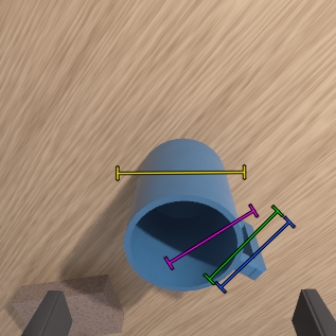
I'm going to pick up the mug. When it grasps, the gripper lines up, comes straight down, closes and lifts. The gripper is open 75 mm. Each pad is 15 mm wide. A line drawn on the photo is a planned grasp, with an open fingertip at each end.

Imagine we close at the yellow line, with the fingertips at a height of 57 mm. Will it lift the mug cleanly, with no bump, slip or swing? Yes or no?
No
